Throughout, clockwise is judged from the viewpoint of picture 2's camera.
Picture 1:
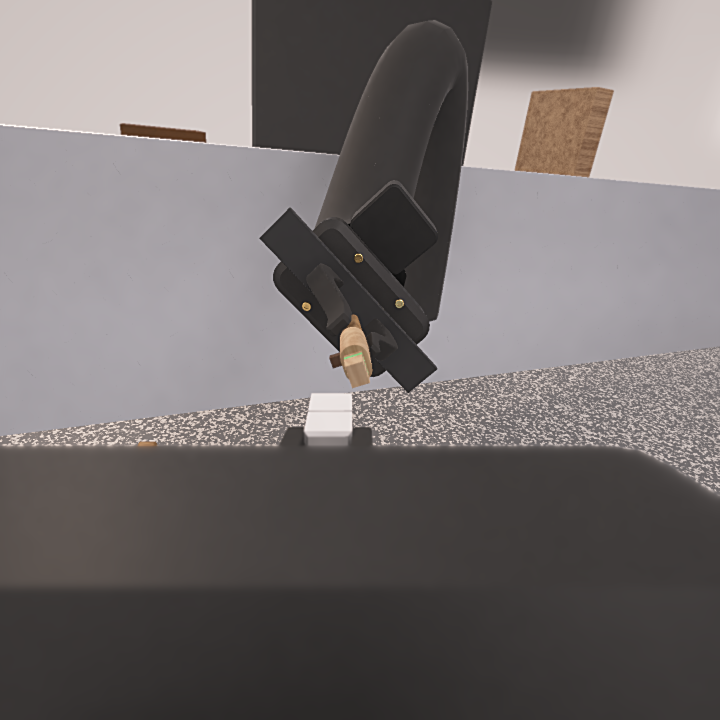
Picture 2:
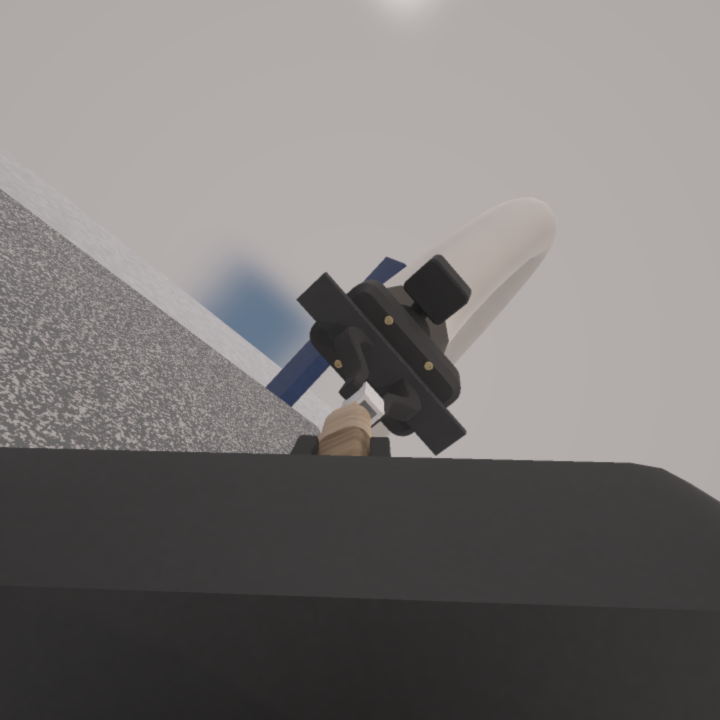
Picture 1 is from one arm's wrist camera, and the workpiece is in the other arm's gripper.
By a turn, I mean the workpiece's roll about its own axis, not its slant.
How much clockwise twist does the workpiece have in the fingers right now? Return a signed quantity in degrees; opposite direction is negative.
-25
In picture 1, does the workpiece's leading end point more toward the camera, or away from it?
toward
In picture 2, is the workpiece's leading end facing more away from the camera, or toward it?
away
